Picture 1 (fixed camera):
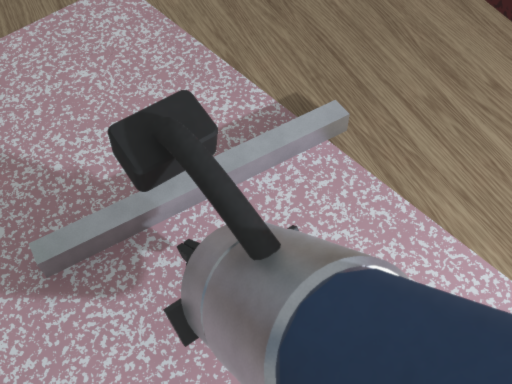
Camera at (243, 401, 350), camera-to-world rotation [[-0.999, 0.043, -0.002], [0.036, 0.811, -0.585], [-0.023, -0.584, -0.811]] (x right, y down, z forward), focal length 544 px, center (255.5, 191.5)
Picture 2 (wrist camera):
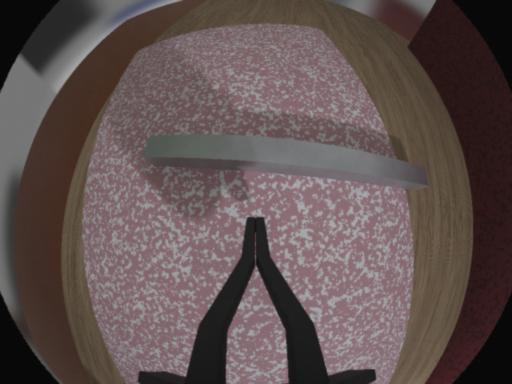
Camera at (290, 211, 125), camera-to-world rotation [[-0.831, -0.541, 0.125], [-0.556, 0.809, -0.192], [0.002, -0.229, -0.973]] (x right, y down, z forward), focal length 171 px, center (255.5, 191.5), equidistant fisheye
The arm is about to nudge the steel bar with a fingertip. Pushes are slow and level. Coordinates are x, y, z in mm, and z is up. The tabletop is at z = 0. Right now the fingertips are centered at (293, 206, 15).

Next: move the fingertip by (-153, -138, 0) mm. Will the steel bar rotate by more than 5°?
No
